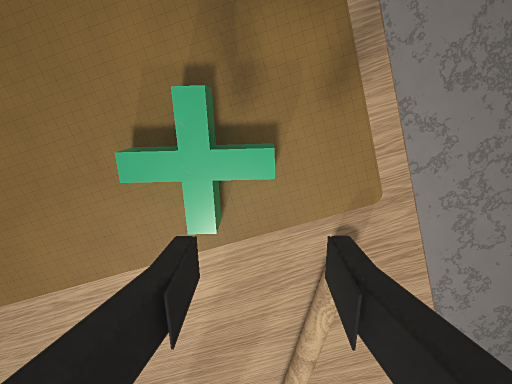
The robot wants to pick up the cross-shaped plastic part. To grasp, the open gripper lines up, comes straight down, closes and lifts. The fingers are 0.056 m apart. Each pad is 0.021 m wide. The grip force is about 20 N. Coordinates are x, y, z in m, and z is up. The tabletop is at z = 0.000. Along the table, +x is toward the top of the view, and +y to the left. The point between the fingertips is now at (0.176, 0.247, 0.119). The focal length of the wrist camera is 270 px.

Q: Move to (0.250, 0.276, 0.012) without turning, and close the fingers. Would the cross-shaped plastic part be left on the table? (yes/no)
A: yes
